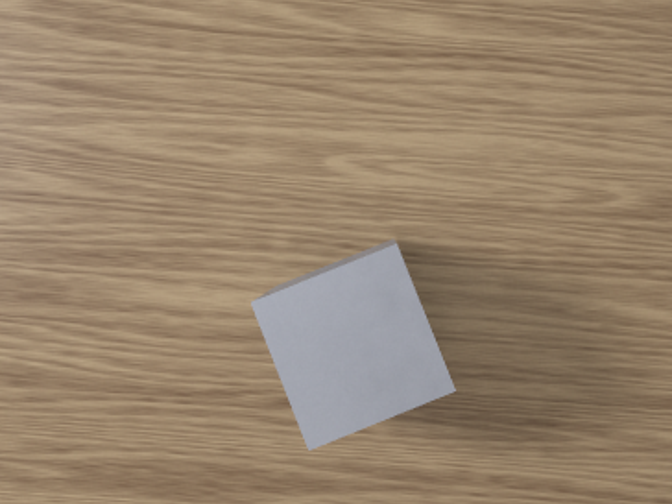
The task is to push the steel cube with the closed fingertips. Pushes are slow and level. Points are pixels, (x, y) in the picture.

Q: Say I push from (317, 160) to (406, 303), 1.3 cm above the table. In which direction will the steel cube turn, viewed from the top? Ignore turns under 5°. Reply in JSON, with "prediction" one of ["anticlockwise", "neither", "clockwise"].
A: {"prediction": "clockwise"}
